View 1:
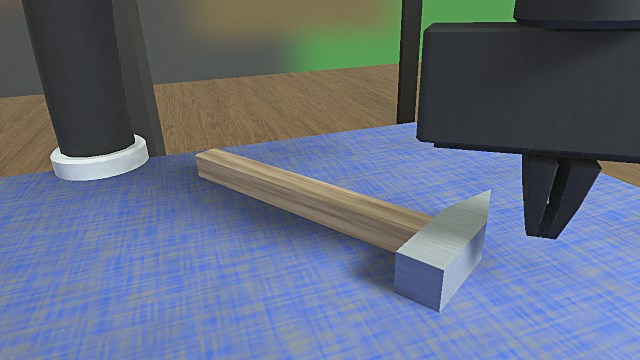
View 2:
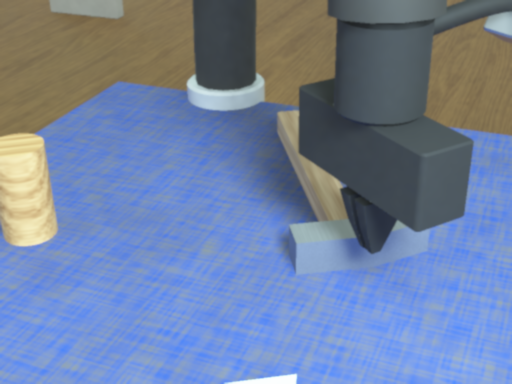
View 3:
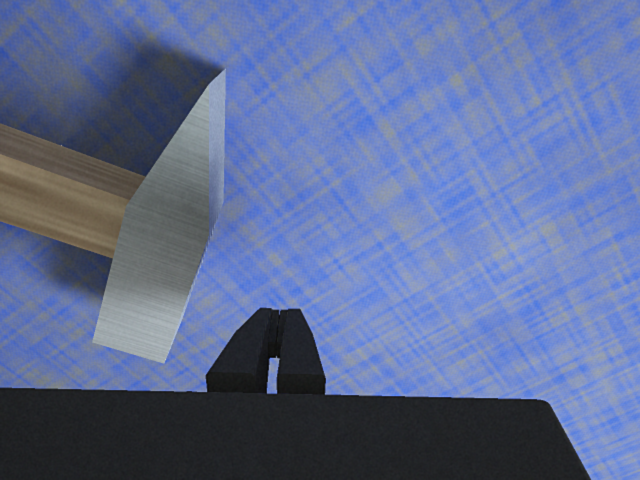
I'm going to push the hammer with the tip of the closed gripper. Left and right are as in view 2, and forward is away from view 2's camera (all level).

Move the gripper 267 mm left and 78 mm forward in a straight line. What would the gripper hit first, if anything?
The cylinder
